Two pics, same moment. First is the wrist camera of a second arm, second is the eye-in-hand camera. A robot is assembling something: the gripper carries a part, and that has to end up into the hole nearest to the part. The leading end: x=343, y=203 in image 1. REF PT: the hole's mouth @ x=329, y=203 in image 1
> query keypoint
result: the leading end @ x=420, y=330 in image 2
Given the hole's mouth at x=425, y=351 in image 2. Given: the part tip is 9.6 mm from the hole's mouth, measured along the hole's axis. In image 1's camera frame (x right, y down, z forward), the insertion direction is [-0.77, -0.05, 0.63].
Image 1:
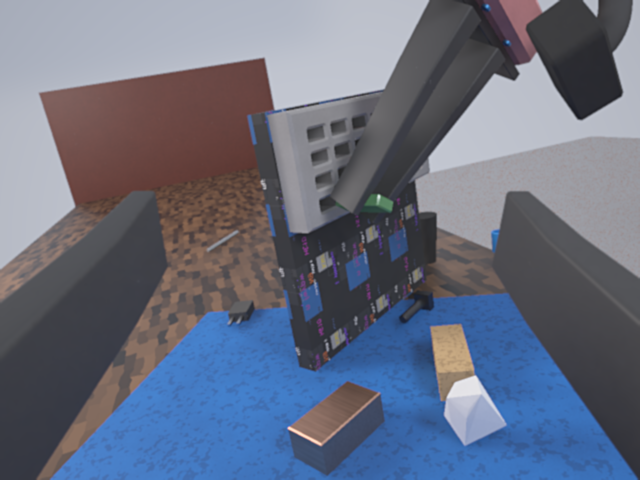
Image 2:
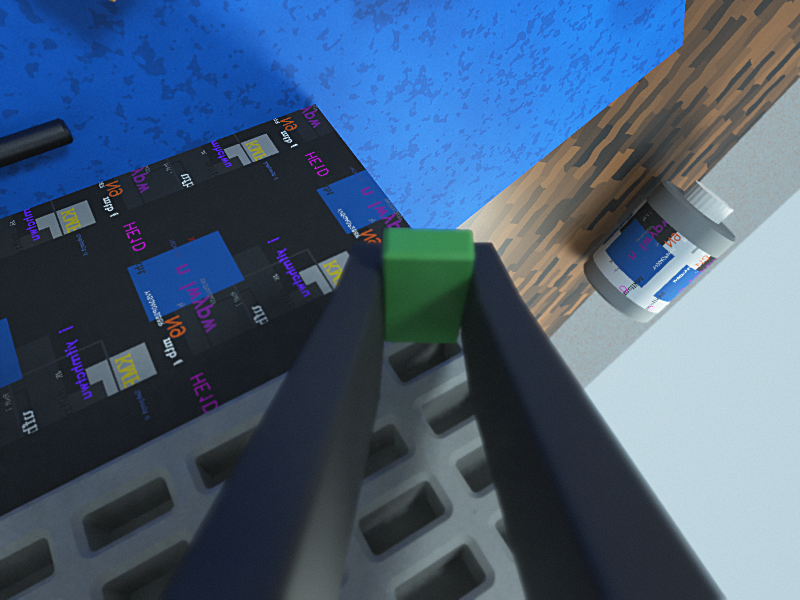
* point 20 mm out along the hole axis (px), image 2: x=428, y=304
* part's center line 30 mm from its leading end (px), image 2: x=428, y=242
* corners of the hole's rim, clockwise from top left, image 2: x=385, y=354, x=446, y=323, x=464, y=348, x=402, y=381
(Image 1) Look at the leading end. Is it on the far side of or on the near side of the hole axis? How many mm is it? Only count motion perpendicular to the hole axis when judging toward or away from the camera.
far side, 1 mm
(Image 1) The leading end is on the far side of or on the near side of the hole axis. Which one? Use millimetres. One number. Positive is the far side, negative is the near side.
1
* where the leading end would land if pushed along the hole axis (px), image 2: x=419, y=352
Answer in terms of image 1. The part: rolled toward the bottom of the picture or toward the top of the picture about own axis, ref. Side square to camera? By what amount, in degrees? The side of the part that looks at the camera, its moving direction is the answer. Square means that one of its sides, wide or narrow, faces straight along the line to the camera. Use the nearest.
up, 15.4 degrees
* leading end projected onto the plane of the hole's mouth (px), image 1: x=330, y=203
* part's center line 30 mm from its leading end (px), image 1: x=385, y=203
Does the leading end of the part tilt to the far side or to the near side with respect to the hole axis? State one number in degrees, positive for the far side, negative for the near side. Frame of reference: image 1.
1.2
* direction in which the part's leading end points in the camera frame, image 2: [-0.03, 0.55, 0.84]
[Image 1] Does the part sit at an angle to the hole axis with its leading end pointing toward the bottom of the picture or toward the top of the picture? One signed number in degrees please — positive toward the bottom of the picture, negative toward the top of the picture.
0.2
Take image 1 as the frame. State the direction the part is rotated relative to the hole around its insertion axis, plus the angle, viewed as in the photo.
clockwise, 31.0°
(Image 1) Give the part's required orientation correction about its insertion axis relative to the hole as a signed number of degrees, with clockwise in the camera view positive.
-31.0°
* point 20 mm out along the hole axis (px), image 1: x=355, y=203
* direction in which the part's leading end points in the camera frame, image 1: [-0.76, -0.05, 0.65]
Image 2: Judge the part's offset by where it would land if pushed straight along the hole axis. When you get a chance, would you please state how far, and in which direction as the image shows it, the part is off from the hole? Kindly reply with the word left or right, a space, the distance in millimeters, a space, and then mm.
left 1 mm
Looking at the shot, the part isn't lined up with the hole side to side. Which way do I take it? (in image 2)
Right
